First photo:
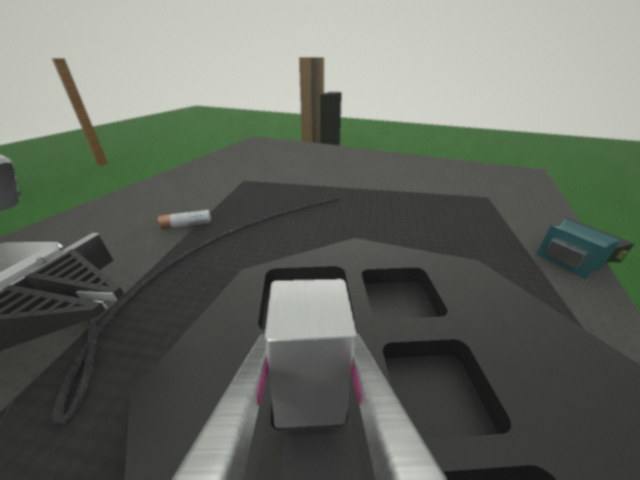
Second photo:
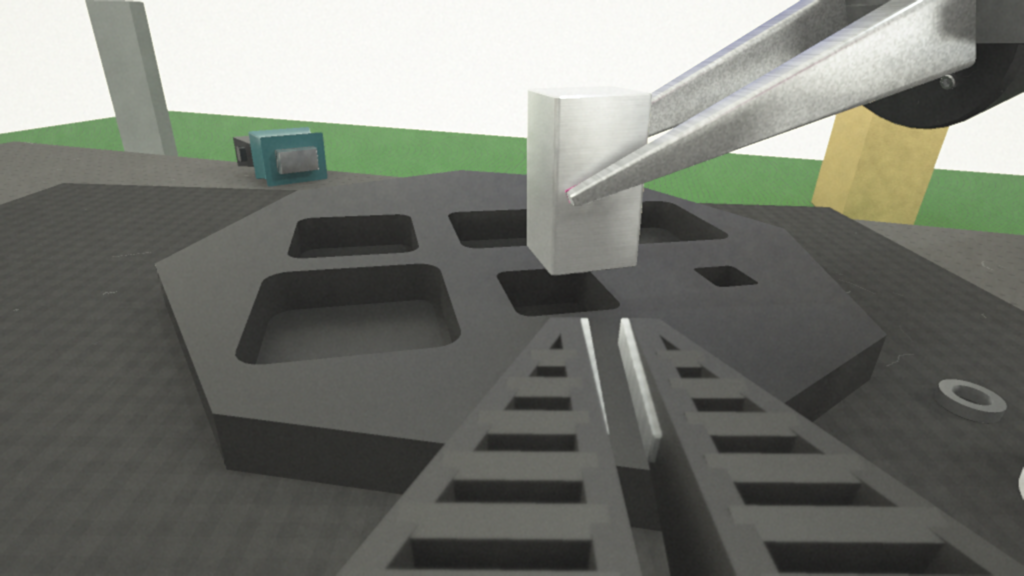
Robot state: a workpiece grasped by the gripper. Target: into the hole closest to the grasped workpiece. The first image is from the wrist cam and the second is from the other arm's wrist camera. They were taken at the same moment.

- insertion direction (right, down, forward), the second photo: [-0.04, 0.90, 0.43]
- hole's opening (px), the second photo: (555, 289)

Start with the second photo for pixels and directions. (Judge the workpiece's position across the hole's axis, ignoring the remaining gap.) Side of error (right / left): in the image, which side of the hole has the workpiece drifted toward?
Right

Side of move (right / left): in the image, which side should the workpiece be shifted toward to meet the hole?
Left
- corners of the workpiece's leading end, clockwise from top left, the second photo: (525, 245), (602, 237), (638, 266), (551, 276)

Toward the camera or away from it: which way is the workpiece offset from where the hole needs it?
Away

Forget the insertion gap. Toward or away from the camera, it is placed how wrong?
Too far away from the camera
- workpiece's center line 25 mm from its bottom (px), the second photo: (582, 183)

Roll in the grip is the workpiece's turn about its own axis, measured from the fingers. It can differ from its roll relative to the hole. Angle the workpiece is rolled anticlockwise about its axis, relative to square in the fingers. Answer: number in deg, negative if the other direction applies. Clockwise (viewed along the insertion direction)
1.9
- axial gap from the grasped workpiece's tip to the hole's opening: 12.0 mm
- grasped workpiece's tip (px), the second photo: (579, 255)
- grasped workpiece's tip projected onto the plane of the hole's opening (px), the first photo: (310, 405)

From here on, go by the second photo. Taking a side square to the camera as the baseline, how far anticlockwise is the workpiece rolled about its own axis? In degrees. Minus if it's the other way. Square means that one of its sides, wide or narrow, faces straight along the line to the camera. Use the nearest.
21.7
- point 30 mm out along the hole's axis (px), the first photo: (307, 352)
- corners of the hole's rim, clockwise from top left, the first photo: (275, 359), (339, 355), (349, 426), (269, 431)
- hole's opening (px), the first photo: (308, 389)
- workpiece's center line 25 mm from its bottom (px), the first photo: (309, 356)
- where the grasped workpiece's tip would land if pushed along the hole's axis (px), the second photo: (576, 286)
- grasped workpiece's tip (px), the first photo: (309, 391)

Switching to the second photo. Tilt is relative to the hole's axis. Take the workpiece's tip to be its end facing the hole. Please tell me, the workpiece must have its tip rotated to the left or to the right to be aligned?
To the left.

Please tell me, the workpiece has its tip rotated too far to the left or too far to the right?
Too far to the right.
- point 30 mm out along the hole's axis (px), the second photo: (562, 205)
